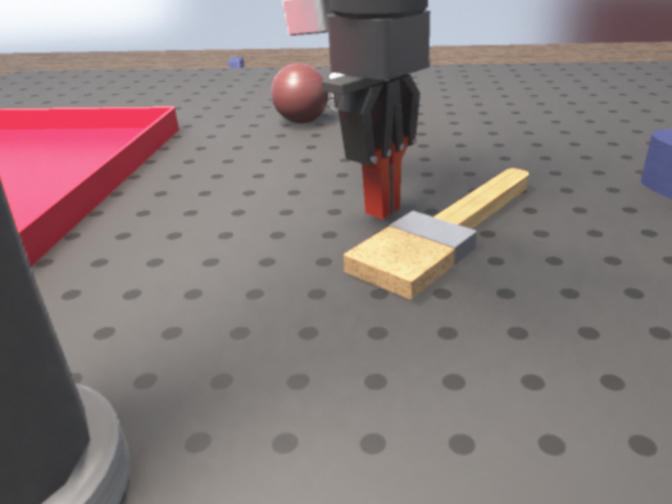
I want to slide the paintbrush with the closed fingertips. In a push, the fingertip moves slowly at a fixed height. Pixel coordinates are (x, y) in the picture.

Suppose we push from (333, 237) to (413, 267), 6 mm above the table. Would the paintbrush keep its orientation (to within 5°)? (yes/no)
no
